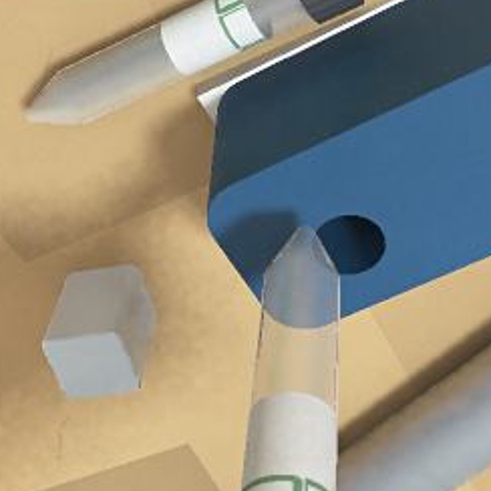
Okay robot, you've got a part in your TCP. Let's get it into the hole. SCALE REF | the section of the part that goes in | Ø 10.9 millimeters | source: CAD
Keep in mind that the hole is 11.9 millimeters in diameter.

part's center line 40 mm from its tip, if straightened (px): (314,444)
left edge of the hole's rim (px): (311,247)
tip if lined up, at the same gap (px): (351,270)

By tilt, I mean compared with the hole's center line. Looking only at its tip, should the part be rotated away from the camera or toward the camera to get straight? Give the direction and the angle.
Away from the camera, 7°

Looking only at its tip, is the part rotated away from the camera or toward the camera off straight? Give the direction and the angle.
Toward the camera, 7°

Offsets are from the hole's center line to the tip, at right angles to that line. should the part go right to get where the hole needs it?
yes

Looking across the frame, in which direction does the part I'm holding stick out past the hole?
To the left.

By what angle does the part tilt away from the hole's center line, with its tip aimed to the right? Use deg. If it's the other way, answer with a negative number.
+5

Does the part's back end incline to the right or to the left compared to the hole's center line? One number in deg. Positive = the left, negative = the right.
+5

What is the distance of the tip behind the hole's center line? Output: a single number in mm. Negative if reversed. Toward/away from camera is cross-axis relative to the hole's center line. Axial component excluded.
-7.9

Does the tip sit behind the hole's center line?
no
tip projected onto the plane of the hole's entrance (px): (304,207)
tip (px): (305,232)
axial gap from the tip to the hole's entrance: 6.3 mm
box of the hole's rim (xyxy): [311, 215, 385, 274]
